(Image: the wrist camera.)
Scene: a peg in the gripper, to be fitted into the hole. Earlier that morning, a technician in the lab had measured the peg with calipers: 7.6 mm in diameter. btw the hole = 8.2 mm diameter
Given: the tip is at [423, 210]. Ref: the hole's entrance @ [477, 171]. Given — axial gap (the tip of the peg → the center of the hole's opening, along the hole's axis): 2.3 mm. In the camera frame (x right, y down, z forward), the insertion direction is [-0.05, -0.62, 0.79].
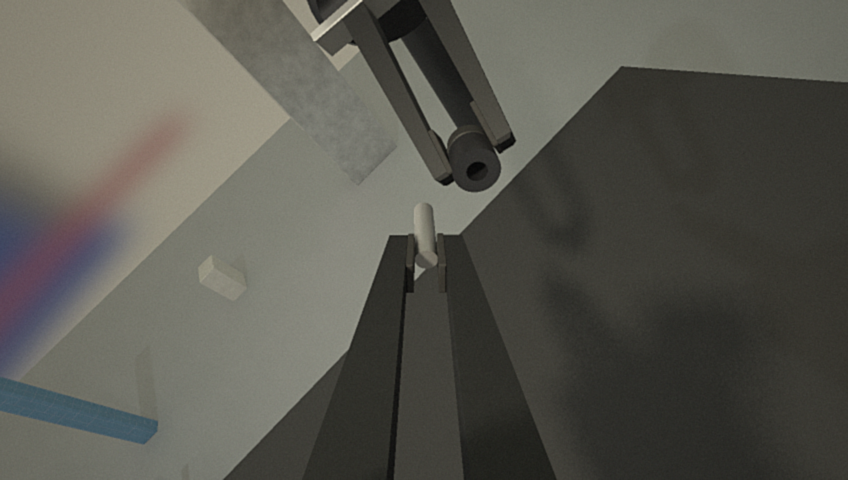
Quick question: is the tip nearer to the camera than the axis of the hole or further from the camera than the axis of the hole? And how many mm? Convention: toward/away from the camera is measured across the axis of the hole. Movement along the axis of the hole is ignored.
further, 11 mm
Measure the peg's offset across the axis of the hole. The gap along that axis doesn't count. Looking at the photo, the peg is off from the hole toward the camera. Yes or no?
No
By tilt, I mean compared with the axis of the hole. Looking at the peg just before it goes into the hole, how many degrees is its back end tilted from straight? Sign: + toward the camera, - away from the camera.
+3°
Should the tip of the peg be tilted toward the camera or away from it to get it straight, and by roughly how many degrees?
Toward the camera, 3°
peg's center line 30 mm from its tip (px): [426, 257]
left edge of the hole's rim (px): [466, 173]
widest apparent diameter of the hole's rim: 22 px
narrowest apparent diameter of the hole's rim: 19 px
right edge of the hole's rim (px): [487, 169]
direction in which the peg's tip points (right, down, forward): [-0.03, -0.58, 0.81]
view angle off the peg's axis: 31 deg
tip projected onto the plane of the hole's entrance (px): [423, 207]
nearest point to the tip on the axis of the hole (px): [478, 174]
